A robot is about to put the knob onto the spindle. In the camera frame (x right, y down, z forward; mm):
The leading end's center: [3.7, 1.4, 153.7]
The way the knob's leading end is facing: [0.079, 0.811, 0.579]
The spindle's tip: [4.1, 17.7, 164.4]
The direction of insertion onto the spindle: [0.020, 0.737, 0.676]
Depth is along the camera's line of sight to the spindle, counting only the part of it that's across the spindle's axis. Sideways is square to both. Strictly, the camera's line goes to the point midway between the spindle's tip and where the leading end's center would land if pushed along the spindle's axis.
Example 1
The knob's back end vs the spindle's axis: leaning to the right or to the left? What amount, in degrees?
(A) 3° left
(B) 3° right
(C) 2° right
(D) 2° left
A

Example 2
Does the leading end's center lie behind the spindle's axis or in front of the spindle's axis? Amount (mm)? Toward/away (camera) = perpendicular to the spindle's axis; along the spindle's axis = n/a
3 mm behind

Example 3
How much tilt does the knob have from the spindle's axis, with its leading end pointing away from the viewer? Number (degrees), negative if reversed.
-7
